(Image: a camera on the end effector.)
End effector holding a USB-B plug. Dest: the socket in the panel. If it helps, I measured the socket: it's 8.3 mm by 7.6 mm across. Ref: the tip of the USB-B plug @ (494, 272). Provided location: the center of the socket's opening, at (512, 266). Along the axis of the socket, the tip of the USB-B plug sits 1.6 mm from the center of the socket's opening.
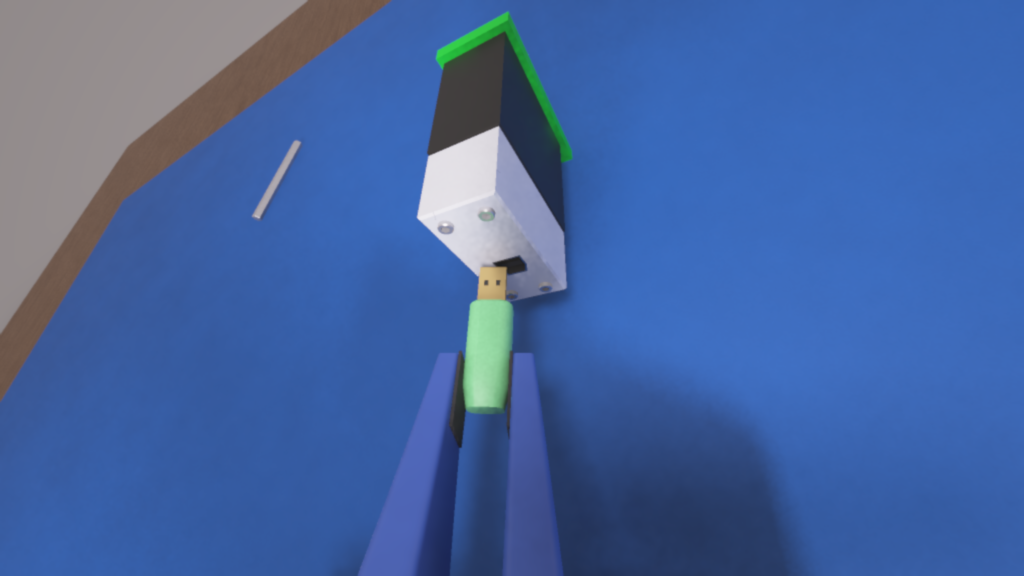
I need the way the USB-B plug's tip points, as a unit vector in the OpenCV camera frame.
[0.04, -0.88, 0.48]
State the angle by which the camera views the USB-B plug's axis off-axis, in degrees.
58°
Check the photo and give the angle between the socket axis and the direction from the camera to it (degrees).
56°
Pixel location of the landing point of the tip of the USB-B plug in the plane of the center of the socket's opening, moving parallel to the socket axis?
(494, 268)
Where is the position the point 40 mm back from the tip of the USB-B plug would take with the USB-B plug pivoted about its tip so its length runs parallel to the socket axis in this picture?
(487, 400)
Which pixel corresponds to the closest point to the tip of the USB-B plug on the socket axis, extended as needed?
(511, 270)
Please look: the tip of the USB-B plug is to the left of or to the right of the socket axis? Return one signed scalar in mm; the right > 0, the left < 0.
-5.4
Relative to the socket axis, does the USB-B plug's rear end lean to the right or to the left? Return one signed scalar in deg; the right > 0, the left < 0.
-1
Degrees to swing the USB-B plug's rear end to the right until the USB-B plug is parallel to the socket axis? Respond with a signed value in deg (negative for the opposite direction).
1
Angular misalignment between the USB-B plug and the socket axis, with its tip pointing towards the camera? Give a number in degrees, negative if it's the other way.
2
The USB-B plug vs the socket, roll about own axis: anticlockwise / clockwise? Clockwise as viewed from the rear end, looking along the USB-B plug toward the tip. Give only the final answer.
Clockwise
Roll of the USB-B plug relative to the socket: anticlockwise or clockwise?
Clockwise
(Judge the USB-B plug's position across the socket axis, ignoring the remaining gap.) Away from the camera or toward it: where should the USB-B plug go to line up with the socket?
Toward it
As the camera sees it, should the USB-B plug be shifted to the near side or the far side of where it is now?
the near side
